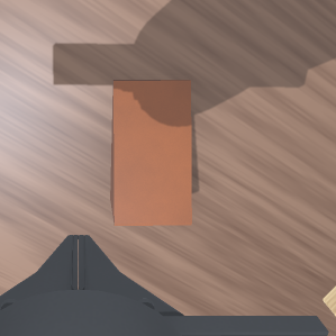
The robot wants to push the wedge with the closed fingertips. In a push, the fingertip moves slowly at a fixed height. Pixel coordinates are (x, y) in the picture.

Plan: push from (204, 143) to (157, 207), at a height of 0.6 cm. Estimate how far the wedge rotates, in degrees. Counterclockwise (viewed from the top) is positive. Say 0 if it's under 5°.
-29
